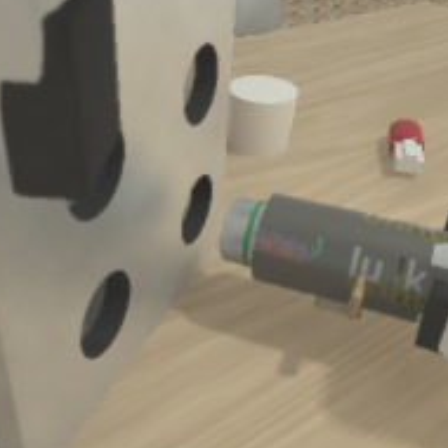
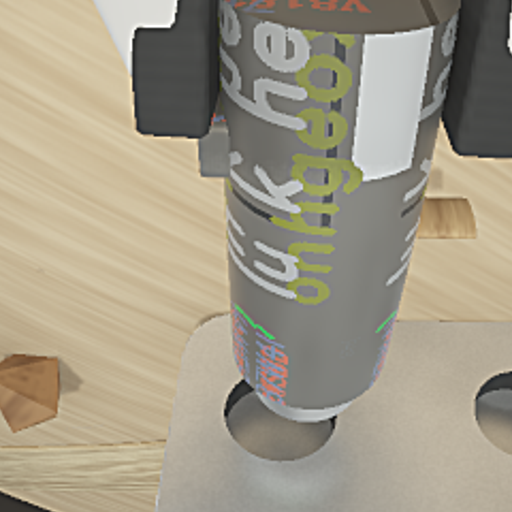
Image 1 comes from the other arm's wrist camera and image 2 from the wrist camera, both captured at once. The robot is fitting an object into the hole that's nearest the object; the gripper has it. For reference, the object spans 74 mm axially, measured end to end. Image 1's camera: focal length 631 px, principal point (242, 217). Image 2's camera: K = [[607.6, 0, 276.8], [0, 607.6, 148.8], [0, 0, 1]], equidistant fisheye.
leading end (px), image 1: (231, 227)
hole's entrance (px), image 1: (197, 209)
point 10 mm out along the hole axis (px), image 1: (227, 218)
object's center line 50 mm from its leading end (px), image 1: (400, 269)
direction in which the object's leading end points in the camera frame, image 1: [-0.94, -0.23, 0.26]
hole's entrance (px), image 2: (280, 412)
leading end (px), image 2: (306, 378)
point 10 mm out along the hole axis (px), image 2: (283, 385)
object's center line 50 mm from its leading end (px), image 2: (326, 161)
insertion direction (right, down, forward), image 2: [-0.05, 0.83, 0.56]
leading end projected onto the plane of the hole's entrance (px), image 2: (300, 413)
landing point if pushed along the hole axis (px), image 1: (191, 216)

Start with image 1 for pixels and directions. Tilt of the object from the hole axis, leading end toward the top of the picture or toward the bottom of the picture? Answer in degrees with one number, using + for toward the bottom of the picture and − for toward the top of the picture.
2.1

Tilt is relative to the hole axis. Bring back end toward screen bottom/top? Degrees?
Toward screen bottom, 2.1°

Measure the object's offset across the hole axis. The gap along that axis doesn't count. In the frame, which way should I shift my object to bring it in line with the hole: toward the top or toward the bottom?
top

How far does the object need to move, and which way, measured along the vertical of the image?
2.4 mm toward the top

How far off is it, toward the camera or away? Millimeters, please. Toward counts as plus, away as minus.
+3.2 mm

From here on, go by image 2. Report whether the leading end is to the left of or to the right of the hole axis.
right
